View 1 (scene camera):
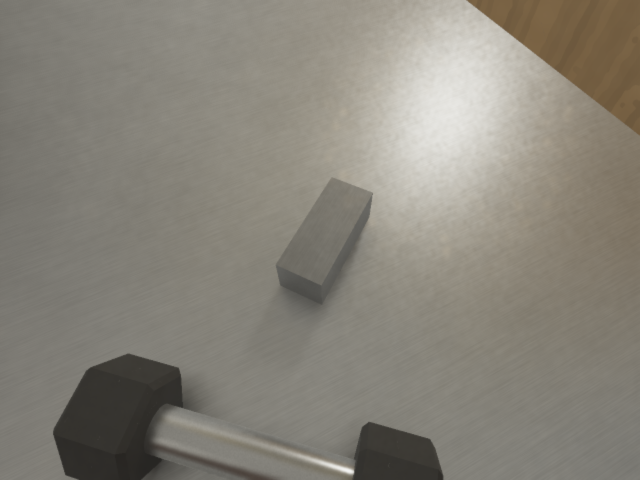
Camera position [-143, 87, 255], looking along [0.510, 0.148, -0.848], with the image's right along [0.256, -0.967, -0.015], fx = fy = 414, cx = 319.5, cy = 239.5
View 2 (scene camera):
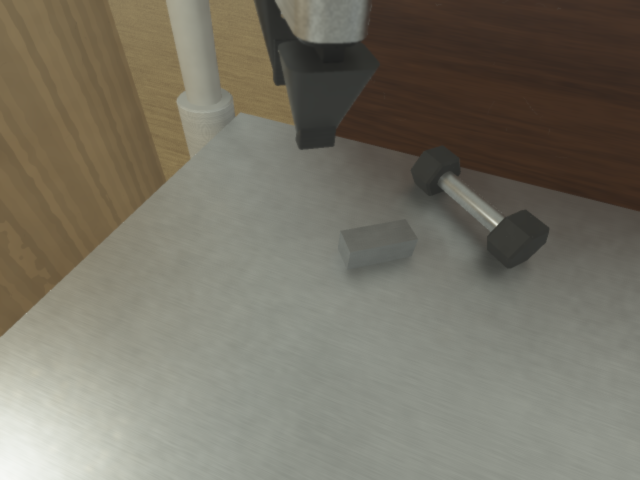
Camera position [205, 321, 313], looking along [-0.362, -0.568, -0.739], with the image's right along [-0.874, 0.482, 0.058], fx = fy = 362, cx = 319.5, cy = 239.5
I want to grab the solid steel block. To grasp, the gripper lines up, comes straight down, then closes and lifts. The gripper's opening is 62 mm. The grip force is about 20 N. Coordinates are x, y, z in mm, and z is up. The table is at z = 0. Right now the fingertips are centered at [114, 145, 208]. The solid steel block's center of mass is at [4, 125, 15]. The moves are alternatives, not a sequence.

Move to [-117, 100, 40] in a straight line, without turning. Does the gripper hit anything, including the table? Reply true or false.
true

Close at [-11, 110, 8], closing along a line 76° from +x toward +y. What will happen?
A finger hits the solid steel block on the way in.

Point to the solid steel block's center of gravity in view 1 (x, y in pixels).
[326, 238]

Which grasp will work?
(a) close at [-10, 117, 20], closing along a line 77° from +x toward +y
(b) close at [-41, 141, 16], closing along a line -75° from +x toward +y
(a)

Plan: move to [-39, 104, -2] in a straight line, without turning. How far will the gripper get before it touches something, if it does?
About 224 mm

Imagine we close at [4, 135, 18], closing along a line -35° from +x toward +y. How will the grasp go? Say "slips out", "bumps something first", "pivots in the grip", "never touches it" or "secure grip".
bumps something first

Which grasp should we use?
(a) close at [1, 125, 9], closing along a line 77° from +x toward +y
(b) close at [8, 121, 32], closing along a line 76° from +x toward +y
(a)
